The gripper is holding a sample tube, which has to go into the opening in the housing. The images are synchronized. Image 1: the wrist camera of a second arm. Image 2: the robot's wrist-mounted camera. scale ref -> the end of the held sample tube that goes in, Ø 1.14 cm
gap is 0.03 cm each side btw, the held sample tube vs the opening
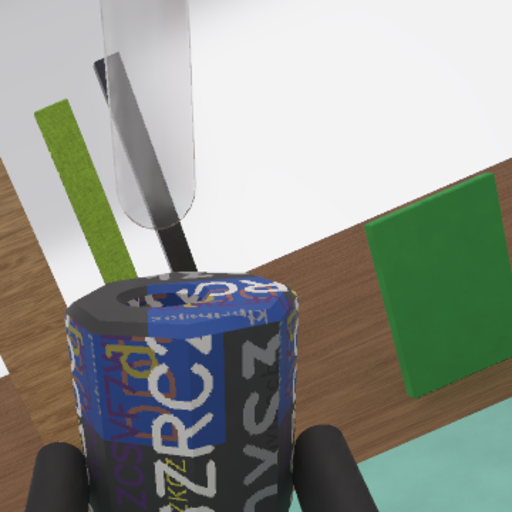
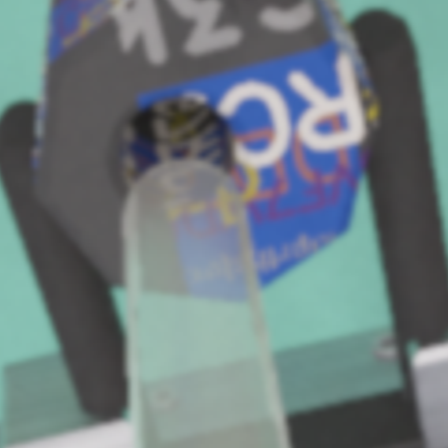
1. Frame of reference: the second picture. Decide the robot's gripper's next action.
It's lined up and straight, so slide it straight in.
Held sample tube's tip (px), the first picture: (158, 228)
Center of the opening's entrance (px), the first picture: (163, 294)
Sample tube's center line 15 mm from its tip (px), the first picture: (151, 114)
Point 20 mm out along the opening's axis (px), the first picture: (154, 151)
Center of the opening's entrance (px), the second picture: (178, 158)
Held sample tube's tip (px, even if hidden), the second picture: (182, 197)
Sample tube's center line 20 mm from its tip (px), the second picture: (192, 293)
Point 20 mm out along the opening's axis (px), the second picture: (188, 244)
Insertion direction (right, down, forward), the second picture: [-0.02, -0.57, 0.82]
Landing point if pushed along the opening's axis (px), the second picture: (177, 157)
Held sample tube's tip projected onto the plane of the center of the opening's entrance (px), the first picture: (162, 294)
